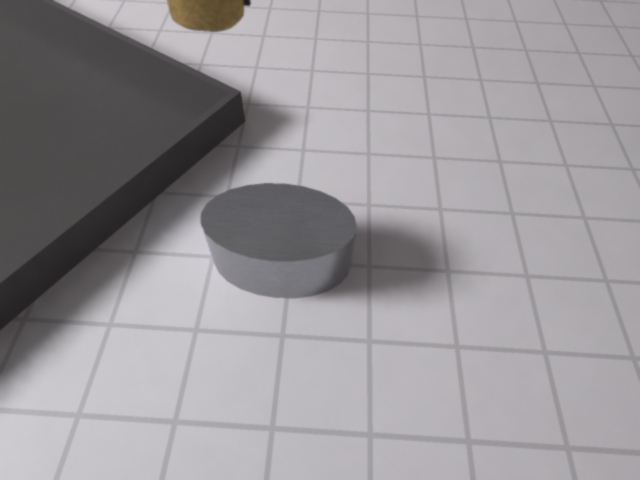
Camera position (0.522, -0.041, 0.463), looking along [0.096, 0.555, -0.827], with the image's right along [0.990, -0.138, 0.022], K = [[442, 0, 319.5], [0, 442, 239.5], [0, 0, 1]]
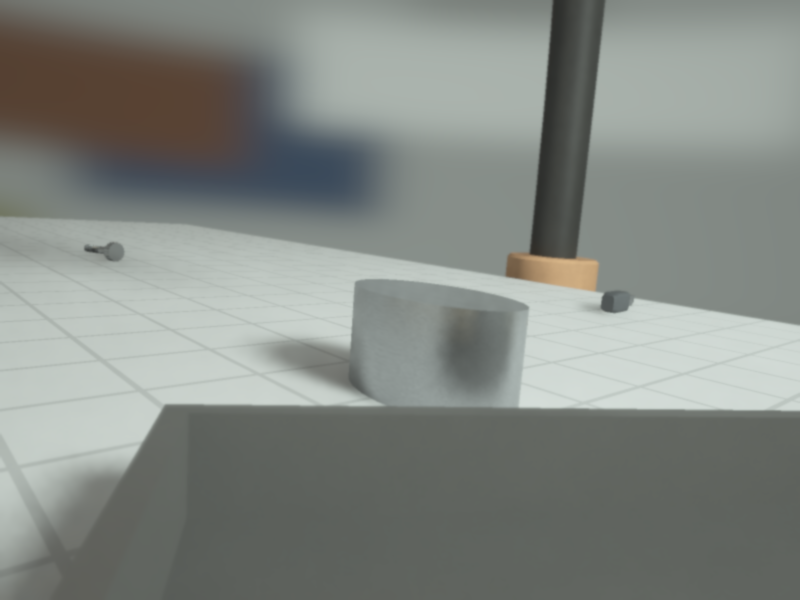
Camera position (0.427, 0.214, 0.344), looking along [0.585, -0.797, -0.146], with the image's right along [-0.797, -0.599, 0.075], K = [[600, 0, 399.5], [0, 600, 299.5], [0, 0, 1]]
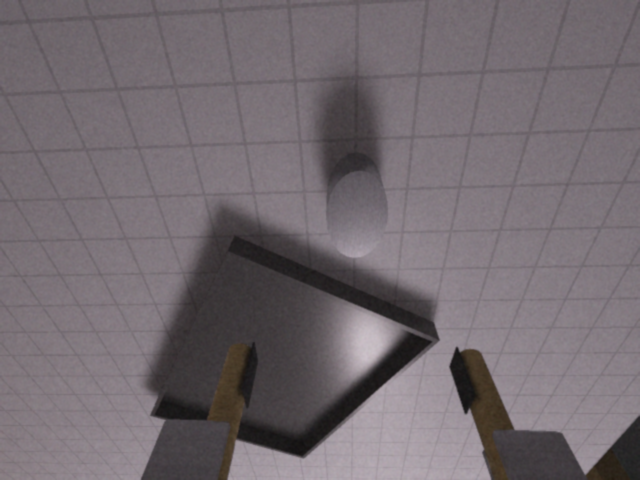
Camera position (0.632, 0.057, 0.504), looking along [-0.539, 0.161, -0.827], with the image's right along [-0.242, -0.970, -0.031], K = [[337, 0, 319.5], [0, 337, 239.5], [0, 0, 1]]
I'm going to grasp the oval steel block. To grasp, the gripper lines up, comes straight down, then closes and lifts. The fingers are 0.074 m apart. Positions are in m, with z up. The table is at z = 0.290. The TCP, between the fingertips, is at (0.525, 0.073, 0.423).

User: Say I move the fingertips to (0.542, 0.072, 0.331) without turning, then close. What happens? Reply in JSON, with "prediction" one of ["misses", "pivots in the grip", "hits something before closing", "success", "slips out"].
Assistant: {"prediction": "misses"}

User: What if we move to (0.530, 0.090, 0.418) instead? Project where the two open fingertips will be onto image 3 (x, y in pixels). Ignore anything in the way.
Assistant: (213, 339) and (402, 344)

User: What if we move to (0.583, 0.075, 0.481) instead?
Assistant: (31, 436) and (542, 452)

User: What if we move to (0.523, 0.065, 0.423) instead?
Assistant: (276, 351) and (472, 356)

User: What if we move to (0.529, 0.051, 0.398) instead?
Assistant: (312, 291) and (489, 294)
